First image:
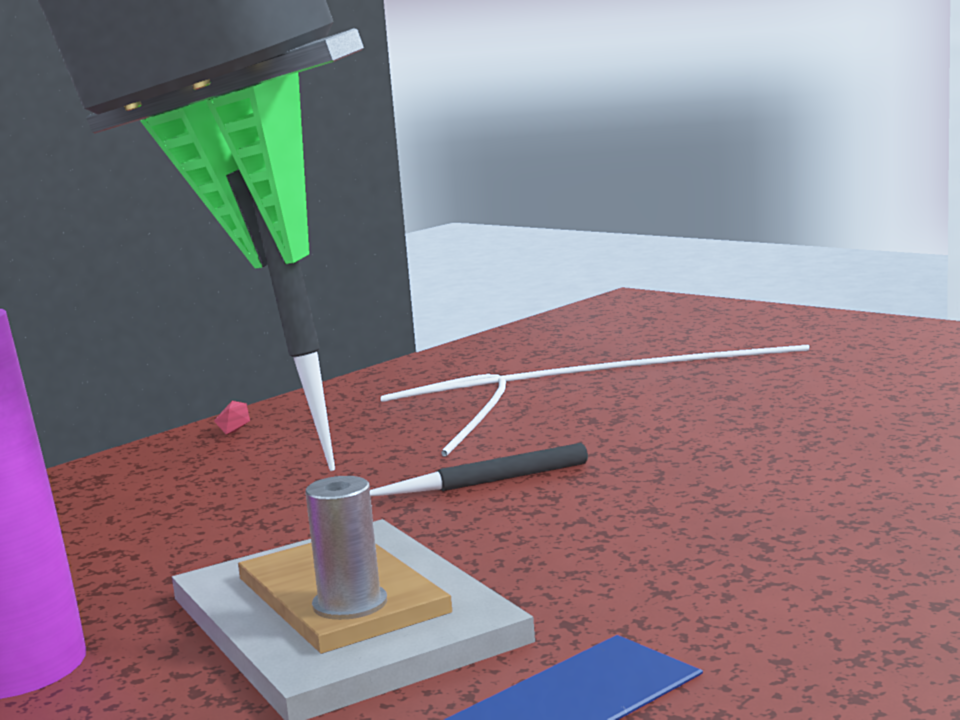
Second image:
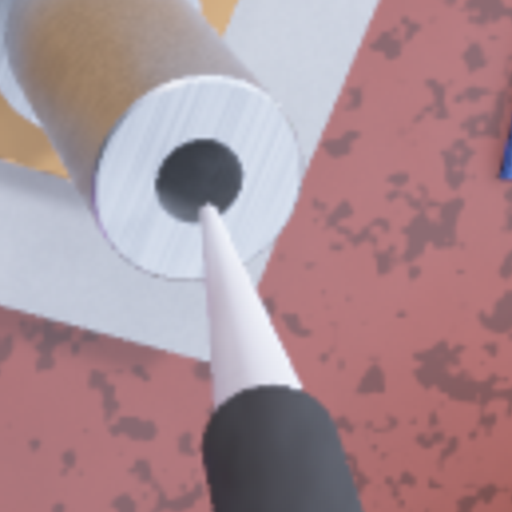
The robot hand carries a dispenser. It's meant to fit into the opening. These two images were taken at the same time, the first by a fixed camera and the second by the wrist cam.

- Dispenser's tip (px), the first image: (332, 469)
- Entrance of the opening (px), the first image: (337, 486)
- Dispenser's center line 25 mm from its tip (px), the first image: (314, 393)
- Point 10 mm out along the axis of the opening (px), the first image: (333, 456)
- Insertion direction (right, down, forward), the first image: [0.08, 0.97, 0.25]
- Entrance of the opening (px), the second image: (199, 181)
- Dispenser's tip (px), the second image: (208, 212)
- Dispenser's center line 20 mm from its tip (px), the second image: (237, 321)
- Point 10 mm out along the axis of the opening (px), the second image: (233, 229)
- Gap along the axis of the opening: 0.005 m
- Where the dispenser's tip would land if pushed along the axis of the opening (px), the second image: (190, 186)
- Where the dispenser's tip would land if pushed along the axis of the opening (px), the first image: (334, 486)
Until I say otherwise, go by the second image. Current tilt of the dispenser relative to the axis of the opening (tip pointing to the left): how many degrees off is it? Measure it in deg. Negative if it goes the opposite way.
-11
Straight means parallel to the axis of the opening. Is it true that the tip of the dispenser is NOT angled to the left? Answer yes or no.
yes
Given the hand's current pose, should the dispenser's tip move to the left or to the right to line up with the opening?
Right
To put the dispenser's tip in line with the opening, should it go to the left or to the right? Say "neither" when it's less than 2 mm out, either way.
neither
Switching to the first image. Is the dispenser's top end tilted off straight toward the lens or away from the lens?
Away from the lens, 8 degrees.
